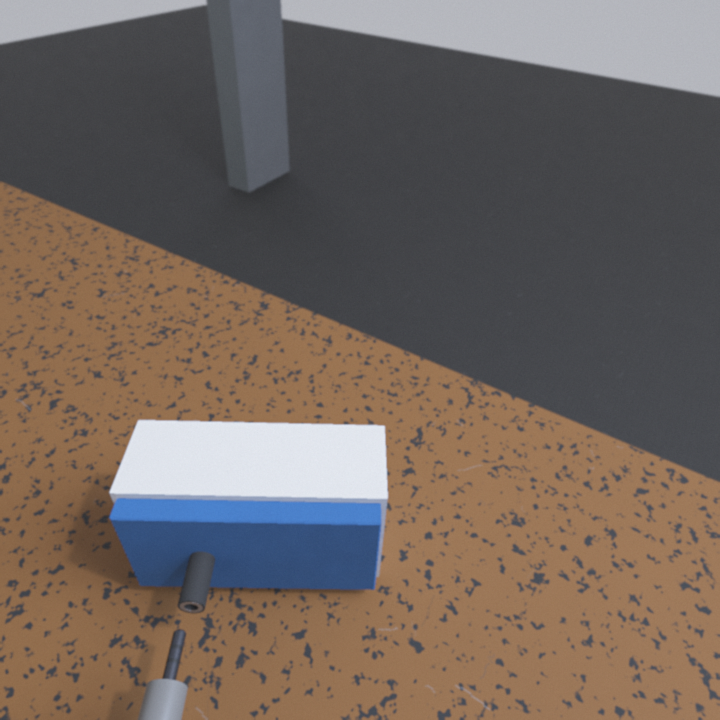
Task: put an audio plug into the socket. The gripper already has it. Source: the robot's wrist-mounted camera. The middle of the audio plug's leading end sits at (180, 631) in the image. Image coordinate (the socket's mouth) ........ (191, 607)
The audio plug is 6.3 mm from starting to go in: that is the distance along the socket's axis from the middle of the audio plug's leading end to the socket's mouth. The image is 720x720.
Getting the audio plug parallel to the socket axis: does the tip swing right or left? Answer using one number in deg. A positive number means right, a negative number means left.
0.0

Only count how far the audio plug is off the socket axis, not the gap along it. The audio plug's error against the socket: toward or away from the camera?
Away

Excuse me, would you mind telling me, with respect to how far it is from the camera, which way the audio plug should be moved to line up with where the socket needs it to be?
Nearer the camera

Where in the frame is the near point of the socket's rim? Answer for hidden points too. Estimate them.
(192, 603)

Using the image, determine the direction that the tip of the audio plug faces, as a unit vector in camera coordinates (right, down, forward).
[0.00, -0.66, 0.75]

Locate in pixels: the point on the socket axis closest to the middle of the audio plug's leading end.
(186, 629)

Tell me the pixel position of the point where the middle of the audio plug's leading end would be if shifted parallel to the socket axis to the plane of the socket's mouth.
(185, 608)
